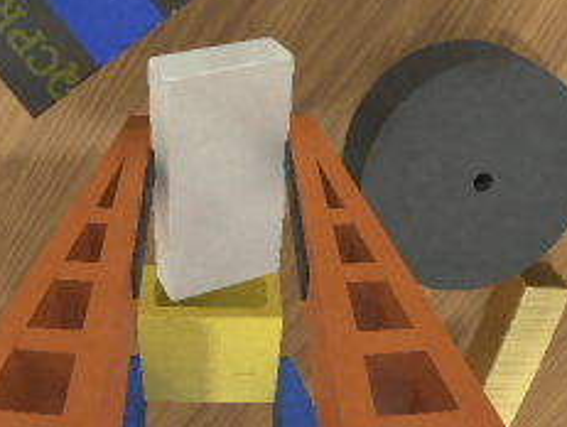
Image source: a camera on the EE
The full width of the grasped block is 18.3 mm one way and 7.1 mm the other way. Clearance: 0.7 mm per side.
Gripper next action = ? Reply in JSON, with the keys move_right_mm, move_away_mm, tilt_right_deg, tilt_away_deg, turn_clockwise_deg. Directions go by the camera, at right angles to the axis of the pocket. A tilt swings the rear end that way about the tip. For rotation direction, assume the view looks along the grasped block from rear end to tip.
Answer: {"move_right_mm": -1.4, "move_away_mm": 9.3, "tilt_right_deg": 0, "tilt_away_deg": 0, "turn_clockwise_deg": 25}
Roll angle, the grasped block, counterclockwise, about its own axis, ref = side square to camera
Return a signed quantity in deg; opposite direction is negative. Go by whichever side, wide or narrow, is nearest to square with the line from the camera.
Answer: 25
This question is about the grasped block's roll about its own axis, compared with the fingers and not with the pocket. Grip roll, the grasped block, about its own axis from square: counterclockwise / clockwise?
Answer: counterclockwise
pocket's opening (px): (210,290)
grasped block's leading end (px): (218,273)
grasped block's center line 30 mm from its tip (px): (221,105)
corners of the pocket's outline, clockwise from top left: (155,273), (265,275), (267,307), (152,306)
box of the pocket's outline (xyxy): [152, 273, 267, 307]
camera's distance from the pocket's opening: 13.1 cm
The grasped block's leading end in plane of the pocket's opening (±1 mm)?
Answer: no
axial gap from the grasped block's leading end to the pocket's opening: 13 mm
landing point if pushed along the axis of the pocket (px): (217,328)
